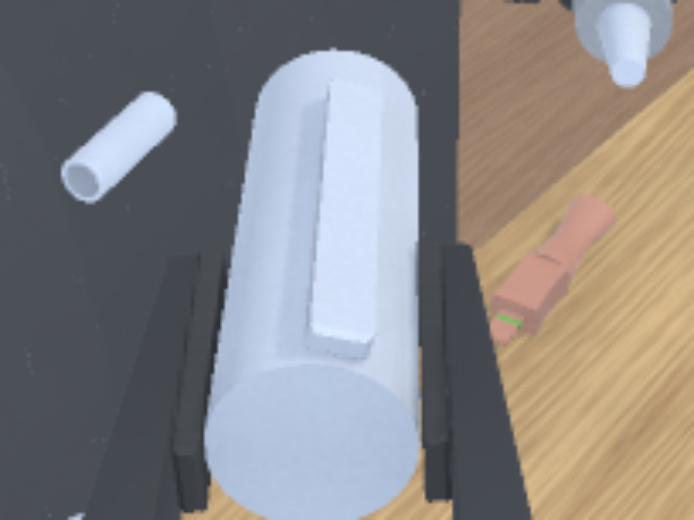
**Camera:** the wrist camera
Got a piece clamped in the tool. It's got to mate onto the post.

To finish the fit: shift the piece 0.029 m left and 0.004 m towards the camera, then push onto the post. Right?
No. That move goes the wrong way. Tilt the piece's tail end 4 degrees left and 3 degrees away from the camera, pivoting on its leading end. Shift the piece 0.029 m right and 0.004 m towards the camera. Then push it straight on.

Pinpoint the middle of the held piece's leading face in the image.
(336, 117)

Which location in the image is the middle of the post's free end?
(628, 73)

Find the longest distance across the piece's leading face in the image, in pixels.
161

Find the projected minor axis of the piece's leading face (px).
134

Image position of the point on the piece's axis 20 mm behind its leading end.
(327, 243)

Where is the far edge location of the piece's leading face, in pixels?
(336, 183)

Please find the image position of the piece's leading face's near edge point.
(336, 48)

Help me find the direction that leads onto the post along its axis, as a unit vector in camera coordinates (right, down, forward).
[0.06, -0.46, 0.89]

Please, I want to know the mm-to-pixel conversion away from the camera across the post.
8.1

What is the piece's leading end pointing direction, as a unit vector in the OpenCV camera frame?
[-0.01, -0.42, 0.91]

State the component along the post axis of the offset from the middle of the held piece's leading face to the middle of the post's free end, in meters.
0.005

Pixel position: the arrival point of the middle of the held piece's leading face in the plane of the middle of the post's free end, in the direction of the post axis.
(342, 87)
